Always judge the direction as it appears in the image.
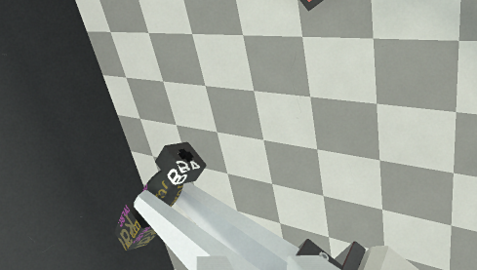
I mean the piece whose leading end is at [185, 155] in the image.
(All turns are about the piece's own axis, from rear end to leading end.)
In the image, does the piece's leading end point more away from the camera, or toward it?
Toward
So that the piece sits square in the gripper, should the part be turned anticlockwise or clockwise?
Anticlockwise
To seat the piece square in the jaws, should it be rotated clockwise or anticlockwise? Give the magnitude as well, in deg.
Anticlockwise, 20°
